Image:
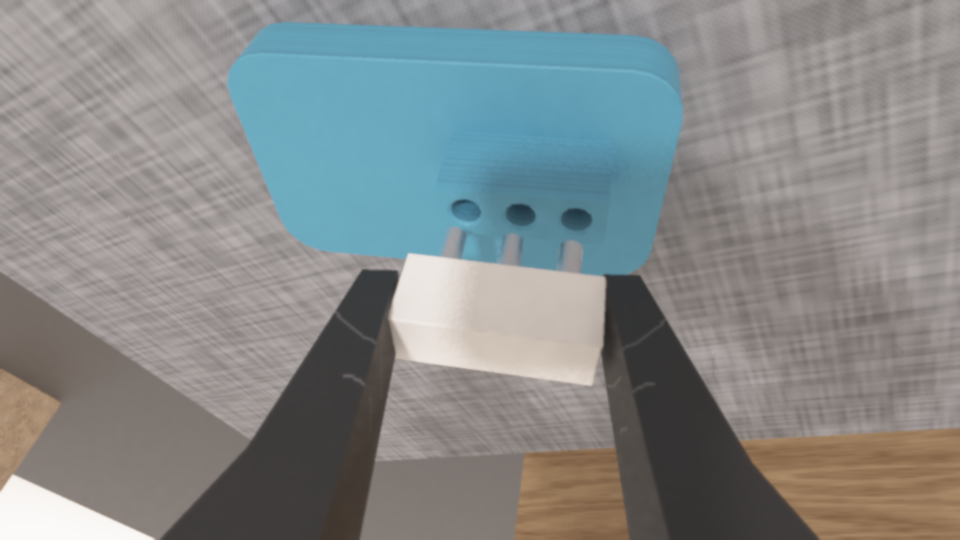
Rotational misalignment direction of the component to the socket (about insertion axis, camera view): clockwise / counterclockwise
clockwise
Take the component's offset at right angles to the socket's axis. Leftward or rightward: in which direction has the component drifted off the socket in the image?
Leftward
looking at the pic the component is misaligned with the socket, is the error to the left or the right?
to the left
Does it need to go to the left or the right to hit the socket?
right
